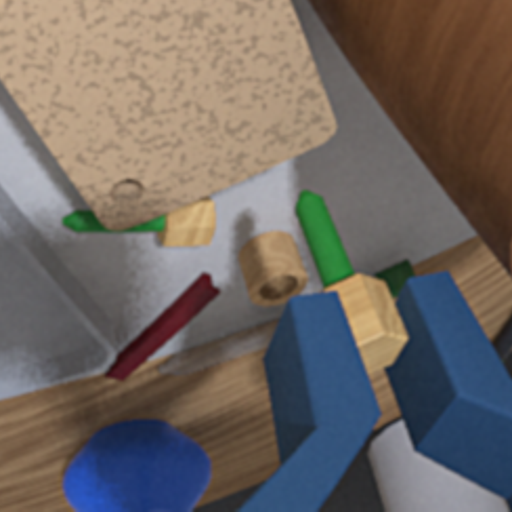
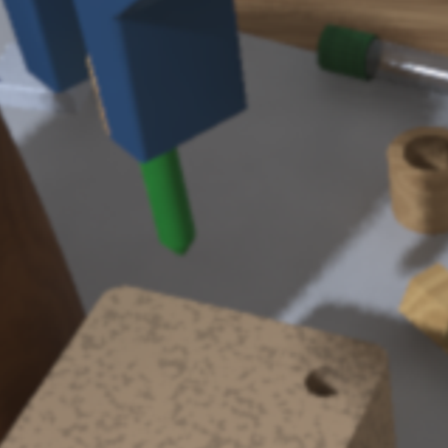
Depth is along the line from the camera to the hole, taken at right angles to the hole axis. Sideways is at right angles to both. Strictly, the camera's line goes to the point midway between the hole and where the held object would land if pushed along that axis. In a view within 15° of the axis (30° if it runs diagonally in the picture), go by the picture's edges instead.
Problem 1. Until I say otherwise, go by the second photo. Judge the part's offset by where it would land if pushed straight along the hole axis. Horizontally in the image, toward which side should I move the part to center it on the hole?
The right.
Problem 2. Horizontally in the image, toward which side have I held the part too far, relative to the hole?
The left.
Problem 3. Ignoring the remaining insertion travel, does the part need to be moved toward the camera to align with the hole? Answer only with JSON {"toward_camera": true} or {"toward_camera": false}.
{"toward_camera": true}
